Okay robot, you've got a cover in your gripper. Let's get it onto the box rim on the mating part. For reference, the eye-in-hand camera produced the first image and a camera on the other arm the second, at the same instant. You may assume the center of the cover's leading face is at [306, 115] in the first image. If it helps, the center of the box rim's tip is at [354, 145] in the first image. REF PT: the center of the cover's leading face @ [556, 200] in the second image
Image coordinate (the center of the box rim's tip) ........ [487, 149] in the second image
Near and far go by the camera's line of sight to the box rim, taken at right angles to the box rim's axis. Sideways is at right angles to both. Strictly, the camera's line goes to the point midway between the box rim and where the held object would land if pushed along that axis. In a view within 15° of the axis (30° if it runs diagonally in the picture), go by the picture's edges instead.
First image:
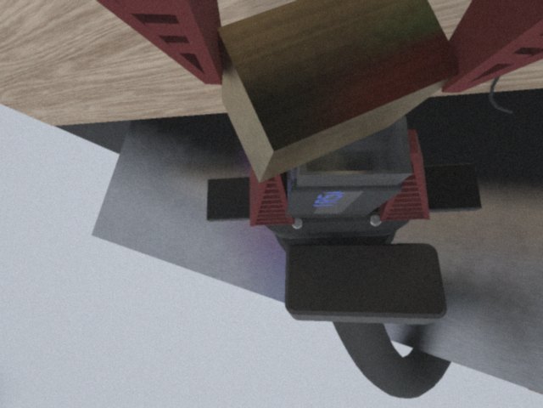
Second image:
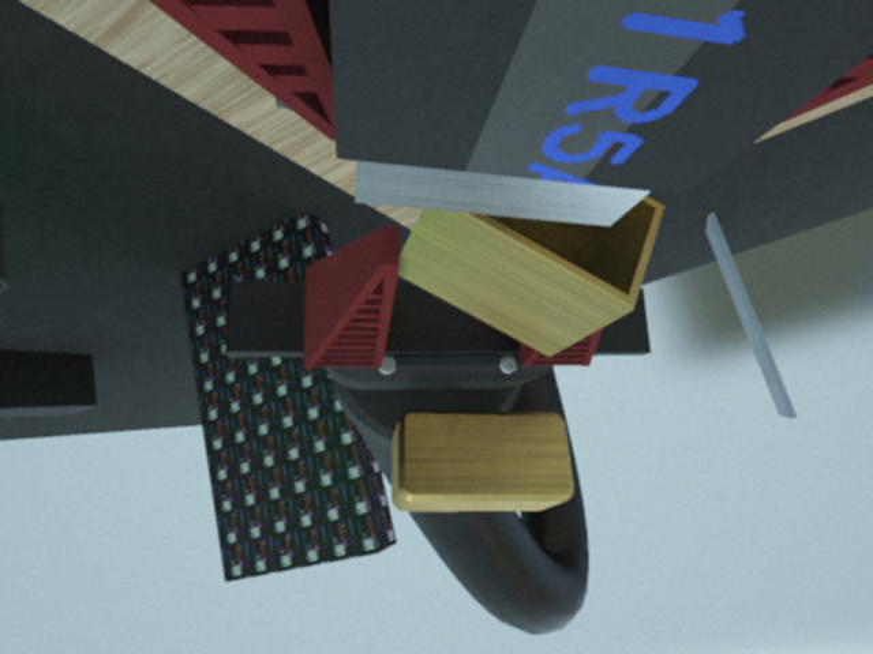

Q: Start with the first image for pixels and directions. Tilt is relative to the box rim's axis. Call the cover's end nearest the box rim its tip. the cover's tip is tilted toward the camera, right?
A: no

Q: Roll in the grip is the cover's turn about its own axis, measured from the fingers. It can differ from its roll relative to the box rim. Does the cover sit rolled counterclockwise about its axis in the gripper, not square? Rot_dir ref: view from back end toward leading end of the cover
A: yes

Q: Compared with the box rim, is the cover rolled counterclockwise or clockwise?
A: counterclockwise

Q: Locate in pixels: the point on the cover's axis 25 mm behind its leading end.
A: [342, 54]

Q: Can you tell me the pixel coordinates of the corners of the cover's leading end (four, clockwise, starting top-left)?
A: [222, 102], [351, 52], [387, 127], [259, 183]

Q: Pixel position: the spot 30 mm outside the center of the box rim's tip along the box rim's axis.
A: [393, 80]

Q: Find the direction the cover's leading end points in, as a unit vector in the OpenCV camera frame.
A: [-0.11, 0.12, 0.99]

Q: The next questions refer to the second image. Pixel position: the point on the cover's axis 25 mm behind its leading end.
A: [493, 270]

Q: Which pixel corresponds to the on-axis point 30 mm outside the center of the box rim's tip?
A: [443, 243]

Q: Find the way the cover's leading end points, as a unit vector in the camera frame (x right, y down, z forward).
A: [0.27, -0.32, -0.91]

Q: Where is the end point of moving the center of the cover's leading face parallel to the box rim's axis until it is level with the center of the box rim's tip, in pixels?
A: [599, 149]

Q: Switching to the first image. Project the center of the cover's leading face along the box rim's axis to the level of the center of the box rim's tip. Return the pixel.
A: [301, 139]

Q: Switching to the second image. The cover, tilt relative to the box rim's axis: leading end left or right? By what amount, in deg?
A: right, 3 degrees

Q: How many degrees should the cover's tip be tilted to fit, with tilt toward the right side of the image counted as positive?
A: -3°

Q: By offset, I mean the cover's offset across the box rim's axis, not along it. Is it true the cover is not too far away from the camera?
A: No

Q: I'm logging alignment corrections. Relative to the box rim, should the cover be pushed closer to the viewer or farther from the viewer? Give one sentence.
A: It should be pushed closer to the viewer.
